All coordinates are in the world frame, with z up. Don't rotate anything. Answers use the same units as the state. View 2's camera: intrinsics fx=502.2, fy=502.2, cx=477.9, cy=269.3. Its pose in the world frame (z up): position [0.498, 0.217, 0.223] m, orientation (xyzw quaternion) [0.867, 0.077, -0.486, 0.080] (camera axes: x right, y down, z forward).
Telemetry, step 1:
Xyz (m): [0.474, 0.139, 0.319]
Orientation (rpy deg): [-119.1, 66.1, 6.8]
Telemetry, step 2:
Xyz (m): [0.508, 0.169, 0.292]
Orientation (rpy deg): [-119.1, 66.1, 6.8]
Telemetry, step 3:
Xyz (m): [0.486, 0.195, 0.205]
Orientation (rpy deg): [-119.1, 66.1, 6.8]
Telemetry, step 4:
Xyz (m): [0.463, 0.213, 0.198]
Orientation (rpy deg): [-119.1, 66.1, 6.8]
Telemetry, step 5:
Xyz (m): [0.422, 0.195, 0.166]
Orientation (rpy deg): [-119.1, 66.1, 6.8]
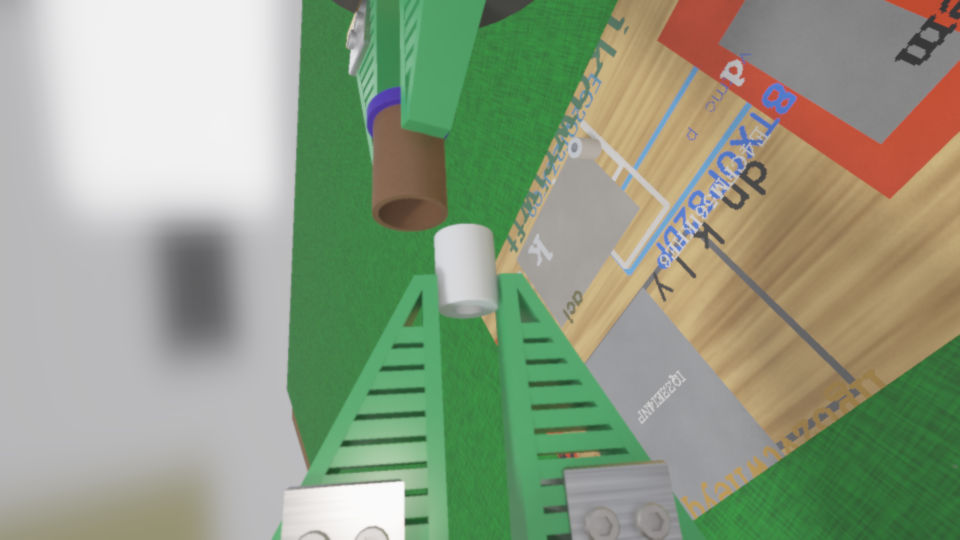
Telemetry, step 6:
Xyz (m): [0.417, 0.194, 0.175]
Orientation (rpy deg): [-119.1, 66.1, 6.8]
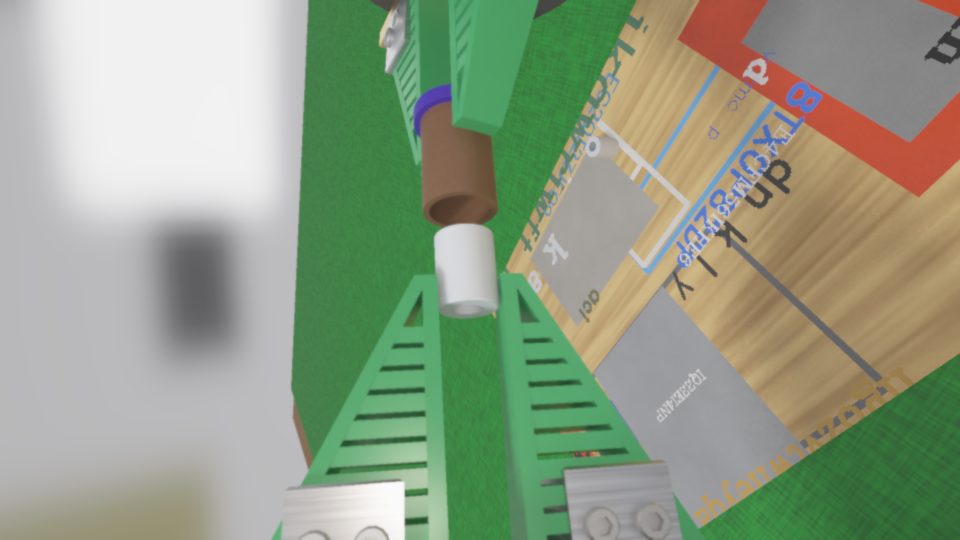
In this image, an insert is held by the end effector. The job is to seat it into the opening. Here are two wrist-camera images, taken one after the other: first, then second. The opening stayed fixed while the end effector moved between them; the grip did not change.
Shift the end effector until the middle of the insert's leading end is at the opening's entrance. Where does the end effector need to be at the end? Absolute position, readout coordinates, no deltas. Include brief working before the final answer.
Now at [0.417, 0.194, 0.175]
Move by [-0.004, 0.005, -0.001]
x: 0.417 - 0.004 = 0.413
y: 0.194 + 0.005 = 0.199
z: 0.175 - 0.001 = 0.174
So: [0.413, 0.199, 0.174]
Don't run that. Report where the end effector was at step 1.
[0.474, 0.139, 0.319]
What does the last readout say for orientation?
[-119.1, 66.1, 6.8]
